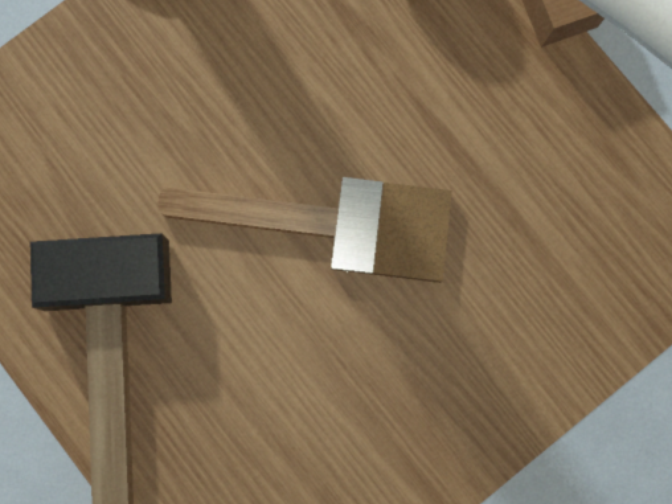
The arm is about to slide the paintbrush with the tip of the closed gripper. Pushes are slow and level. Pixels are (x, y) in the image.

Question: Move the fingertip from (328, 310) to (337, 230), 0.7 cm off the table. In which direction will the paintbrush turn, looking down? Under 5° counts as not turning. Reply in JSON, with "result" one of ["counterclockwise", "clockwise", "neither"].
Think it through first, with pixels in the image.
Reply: In the image, it goes mostly up.
The center of mass is at (339, 223).
The push's line passes through the center of mass.
Pushing up, through the center of mass, slides it with almost no turn.
Answer: {"result": "neither"}
